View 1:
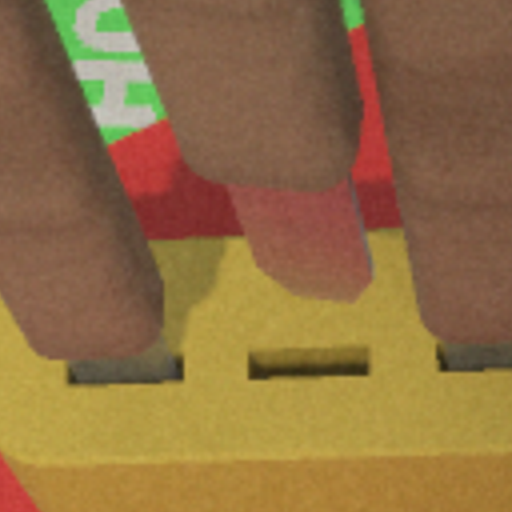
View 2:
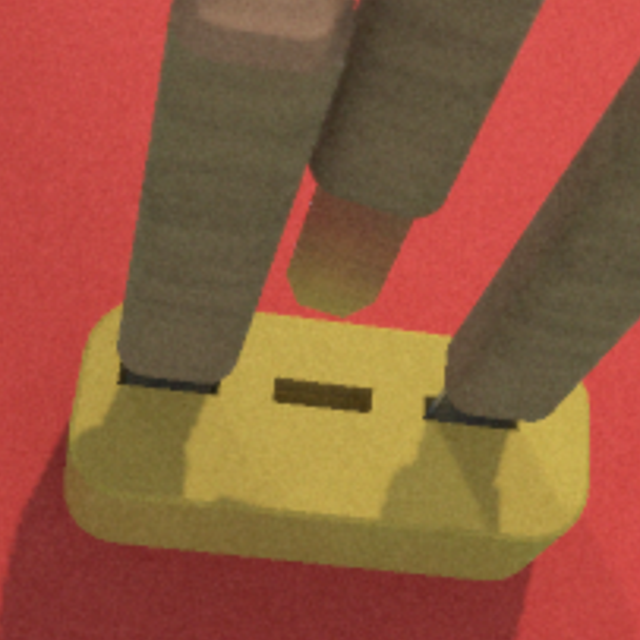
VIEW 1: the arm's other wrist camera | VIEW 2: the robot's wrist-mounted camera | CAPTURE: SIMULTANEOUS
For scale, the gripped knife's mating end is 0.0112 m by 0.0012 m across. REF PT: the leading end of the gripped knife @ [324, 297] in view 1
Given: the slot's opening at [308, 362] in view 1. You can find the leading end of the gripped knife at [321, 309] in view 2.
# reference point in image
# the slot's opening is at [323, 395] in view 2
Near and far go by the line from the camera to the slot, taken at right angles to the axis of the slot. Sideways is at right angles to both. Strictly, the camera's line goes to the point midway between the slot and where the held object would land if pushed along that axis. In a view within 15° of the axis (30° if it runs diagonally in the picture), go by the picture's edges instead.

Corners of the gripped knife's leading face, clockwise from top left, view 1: [294, 290], [354, 297], [353, 303], [293, 296]
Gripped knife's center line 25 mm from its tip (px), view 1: [293, 198]
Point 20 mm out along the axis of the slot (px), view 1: [286, 289]
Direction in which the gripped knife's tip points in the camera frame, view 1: [0.23, 0.54, 0.81]
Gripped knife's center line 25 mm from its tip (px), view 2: [356, 223]
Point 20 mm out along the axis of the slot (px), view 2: [347, 348]
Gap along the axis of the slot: 24.5 mm
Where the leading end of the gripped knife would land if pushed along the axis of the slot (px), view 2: [294, 369]
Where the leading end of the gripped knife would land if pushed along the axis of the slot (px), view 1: [348, 387]

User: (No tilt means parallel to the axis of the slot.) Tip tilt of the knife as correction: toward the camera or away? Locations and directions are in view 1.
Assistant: As correction, the tip should be tilted 2.7° toward the camera.

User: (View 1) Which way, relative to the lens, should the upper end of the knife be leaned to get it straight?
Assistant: Away from the lens

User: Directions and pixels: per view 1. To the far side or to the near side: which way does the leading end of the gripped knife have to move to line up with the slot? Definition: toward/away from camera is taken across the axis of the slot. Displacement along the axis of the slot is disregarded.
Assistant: Far side

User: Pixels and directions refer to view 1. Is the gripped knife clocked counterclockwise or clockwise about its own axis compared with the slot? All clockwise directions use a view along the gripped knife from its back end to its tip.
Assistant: Clockwise

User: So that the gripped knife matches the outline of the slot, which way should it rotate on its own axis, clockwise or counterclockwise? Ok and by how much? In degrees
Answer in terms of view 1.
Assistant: 10.2 deg counterclockwise

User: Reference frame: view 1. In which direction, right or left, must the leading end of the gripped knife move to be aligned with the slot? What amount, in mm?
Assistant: 3.4 mm left

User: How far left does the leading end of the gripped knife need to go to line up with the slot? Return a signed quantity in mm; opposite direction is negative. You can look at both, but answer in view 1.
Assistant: +3.4
